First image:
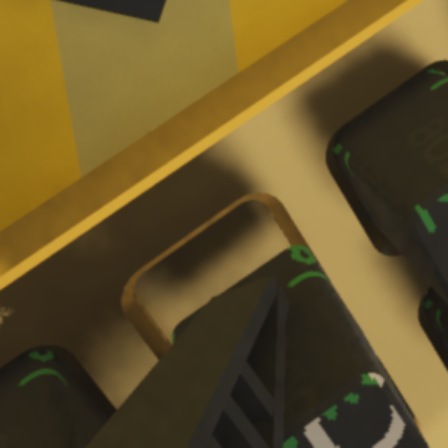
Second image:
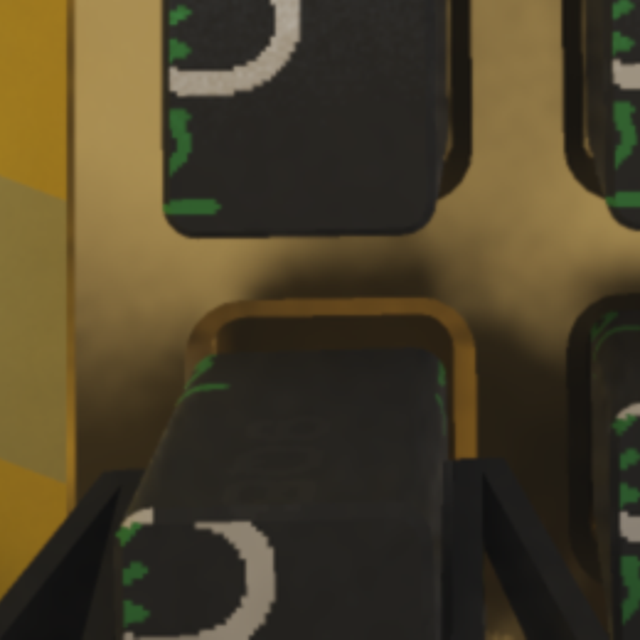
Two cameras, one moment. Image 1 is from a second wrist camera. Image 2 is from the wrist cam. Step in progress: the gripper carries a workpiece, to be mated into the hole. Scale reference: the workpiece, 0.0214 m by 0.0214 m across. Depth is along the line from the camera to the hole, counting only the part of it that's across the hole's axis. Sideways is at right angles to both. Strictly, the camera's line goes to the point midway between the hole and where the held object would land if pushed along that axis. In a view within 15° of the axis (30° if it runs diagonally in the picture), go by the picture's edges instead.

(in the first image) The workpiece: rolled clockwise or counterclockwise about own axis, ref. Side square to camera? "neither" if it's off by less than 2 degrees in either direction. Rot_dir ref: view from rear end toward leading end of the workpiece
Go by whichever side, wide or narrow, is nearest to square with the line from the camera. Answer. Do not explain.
counterclockwise
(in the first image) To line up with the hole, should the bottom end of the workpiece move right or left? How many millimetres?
left, 1.8 mm
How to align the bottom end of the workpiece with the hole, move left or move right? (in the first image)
left
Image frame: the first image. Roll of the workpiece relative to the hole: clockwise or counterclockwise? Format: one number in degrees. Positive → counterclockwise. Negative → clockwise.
0.7
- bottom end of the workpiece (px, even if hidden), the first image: (269, 334)
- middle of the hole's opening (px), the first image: (232, 297)
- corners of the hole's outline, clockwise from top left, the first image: (127, 292), (261, 197), (327, 301), (203, 396)
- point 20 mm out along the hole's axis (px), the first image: (277, 374)
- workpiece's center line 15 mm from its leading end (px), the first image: (300, 403)
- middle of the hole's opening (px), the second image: (330, 446)
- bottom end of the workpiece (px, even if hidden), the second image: (321, 473)
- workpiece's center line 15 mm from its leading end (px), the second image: (300, 560)
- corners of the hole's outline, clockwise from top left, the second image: (206, 323), (452, 319), (455, 570), (207, 575)
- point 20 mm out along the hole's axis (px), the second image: (306, 534)
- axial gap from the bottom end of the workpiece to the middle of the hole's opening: 11.8 mm
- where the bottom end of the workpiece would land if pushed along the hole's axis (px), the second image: (334, 426)
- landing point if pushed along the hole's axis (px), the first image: (244, 291)
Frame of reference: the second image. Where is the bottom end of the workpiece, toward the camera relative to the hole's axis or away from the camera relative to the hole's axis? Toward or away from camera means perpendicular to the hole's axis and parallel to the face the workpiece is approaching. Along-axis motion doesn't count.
toward
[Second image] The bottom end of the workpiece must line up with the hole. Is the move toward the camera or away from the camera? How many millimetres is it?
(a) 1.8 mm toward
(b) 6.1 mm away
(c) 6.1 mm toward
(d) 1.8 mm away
d
